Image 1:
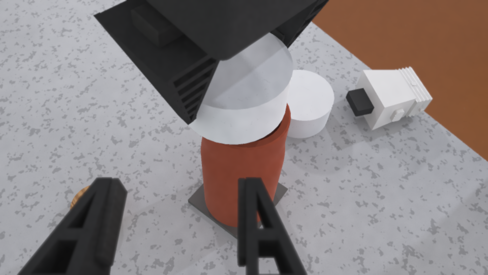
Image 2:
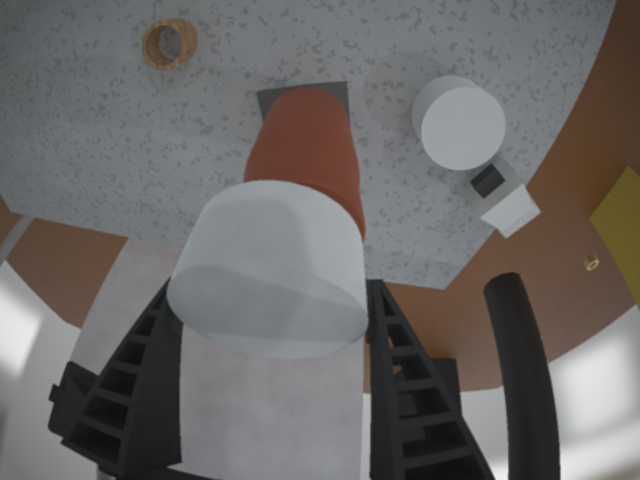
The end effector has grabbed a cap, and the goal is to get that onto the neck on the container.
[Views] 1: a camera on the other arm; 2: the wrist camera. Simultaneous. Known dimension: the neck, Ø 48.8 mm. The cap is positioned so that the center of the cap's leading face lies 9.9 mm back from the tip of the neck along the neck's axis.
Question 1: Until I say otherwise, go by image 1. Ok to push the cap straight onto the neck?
No. Move the cap 6.9 mm to the right and 1.5 mm away from the viewer. Then guide it straight on.
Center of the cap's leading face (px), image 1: (233, 100)
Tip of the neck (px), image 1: (246, 111)
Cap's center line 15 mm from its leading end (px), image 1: (233, 80)
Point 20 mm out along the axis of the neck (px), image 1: (248, 85)
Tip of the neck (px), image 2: (297, 236)
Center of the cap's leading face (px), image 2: (277, 249)
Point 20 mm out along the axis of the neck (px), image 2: (294, 283)
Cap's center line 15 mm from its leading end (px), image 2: (270, 289)
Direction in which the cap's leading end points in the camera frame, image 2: [0.04, -0.74, 0.67]
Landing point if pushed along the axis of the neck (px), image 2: (280, 228)
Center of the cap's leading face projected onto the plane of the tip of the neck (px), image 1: (233, 112)
